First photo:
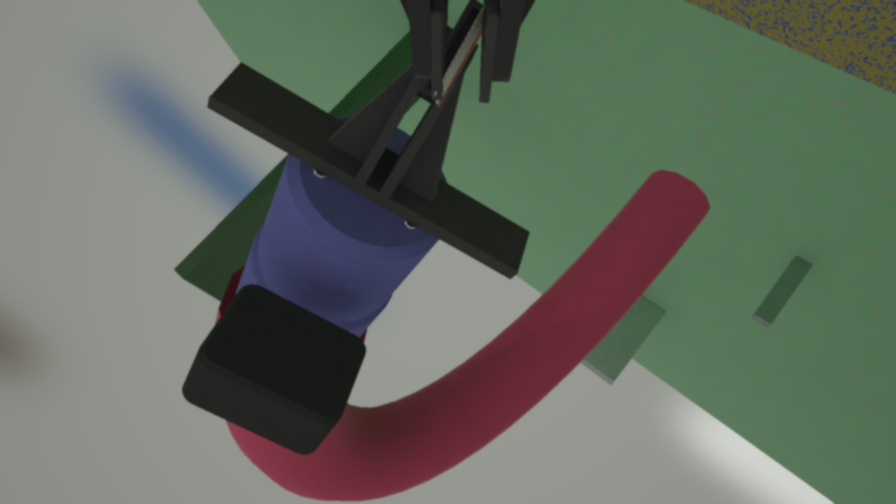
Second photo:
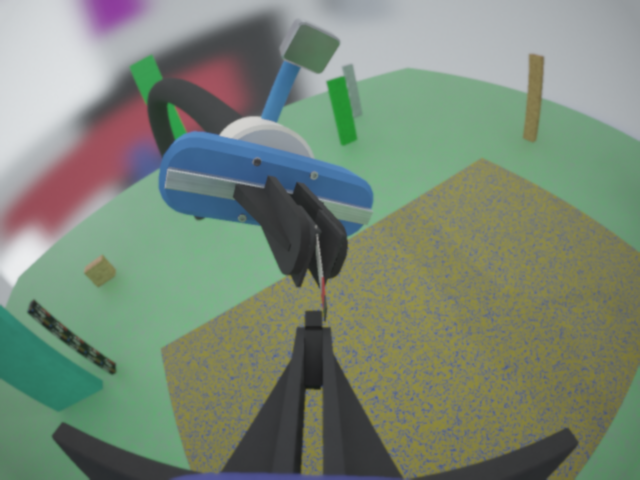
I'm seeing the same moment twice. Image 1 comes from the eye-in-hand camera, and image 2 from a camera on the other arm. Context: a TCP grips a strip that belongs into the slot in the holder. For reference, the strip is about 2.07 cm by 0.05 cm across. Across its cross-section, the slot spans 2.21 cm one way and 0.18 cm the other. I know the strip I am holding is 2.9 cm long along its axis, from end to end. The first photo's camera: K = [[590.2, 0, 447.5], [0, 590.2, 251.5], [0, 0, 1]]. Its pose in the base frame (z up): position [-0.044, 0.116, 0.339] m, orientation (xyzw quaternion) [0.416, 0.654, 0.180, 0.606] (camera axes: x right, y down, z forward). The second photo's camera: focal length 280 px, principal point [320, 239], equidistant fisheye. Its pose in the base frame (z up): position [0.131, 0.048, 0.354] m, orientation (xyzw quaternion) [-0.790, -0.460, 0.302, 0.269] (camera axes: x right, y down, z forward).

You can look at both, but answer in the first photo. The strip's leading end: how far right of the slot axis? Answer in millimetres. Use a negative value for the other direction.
1.3

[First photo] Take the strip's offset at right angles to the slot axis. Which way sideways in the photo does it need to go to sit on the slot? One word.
left

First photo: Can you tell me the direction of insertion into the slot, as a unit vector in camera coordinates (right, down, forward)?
[-0.09, -0.20, 0.98]

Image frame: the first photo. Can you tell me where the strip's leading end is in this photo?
[459, 71]

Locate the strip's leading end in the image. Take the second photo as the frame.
[325, 315]

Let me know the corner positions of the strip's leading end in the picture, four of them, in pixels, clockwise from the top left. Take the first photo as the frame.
[479, 34], [480, 35], [440, 107], [438, 106]

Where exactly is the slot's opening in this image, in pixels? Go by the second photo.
[314, 319]

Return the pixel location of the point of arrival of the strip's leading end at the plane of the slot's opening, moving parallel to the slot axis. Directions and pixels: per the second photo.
[325, 316]

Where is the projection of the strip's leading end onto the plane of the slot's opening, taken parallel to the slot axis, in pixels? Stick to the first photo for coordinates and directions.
[459, 71]

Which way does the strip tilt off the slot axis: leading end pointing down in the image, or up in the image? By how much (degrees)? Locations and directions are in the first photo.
down, 3°

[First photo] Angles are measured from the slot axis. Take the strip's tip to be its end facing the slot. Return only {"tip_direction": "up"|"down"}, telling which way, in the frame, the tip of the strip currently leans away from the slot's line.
{"tip_direction": "down"}

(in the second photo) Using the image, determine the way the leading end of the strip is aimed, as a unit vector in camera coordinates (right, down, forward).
[0.12, 0.87, -0.48]

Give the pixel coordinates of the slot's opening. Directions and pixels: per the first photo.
[454, 49]

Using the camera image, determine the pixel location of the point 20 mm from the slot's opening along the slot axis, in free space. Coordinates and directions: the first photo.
[463, 36]

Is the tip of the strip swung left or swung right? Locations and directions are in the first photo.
It's swung right.

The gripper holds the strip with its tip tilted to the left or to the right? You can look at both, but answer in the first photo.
The tip is tilted to the right.

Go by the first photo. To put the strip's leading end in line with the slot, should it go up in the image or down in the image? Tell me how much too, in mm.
up, 5.3 mm

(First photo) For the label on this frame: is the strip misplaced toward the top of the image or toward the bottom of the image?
Bottom

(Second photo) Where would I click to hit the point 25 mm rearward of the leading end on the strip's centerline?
[317, 249]

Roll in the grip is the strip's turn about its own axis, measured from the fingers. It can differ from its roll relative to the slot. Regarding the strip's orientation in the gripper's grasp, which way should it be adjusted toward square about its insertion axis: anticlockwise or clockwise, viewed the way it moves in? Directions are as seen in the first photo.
Anticlockwise

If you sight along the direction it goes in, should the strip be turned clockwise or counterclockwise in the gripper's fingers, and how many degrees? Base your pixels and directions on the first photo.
Counterclockwise, 27 degrees

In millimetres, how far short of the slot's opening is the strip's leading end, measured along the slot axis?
0.4 mm

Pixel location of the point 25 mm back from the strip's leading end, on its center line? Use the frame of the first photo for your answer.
[460, 52]
